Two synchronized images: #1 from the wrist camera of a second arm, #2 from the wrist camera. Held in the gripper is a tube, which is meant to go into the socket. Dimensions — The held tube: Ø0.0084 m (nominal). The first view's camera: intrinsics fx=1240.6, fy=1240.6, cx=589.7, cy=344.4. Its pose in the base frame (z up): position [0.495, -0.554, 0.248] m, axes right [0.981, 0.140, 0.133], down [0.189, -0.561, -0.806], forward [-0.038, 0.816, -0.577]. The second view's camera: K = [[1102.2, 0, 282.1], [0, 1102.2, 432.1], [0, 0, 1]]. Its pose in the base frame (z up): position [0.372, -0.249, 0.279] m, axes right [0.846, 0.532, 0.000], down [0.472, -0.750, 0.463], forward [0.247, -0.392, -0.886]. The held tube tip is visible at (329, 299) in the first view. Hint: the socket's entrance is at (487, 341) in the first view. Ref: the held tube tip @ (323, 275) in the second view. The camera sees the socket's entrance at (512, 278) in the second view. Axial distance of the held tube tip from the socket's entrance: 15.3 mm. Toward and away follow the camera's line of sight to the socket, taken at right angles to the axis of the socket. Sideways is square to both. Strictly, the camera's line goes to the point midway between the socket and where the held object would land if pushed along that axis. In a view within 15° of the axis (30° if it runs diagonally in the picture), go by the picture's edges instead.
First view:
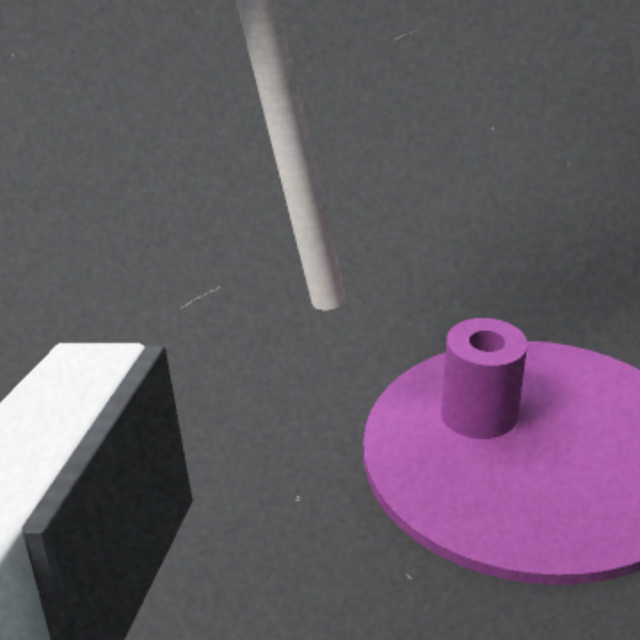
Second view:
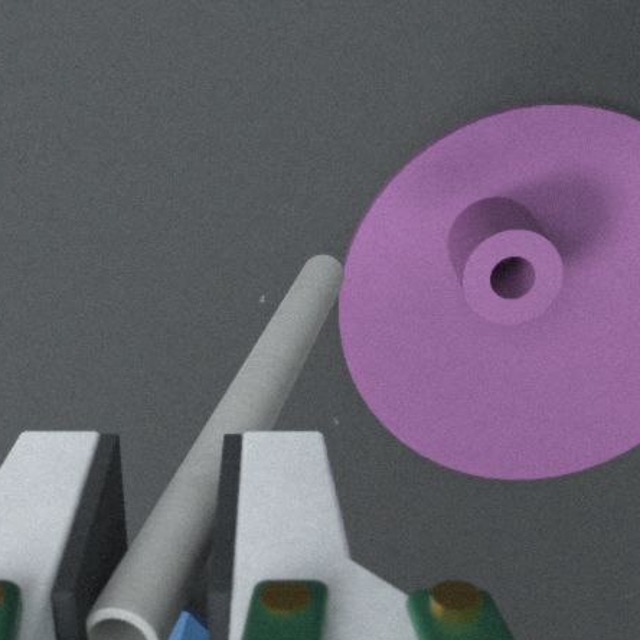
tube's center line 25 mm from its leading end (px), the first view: (308, 214)
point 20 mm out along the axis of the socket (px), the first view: (494, 277)
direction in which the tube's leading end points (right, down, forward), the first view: [0.06, 0.78, 0.62]
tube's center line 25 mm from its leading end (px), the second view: (300, 317)
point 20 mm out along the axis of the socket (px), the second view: (531, 312)
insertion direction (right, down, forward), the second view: [0.00, -0.46, 0.89]
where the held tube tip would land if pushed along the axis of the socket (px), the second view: (321, 250)
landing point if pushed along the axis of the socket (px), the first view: (328, 349)
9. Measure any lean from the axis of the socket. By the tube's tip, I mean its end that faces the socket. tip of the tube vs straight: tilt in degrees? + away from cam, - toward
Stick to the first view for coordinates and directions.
+2.1°
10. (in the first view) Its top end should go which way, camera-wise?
Away from the camera.
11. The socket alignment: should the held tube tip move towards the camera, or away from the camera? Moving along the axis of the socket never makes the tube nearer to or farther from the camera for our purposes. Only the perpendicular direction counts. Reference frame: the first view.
away
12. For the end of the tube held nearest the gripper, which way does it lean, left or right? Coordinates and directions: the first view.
left
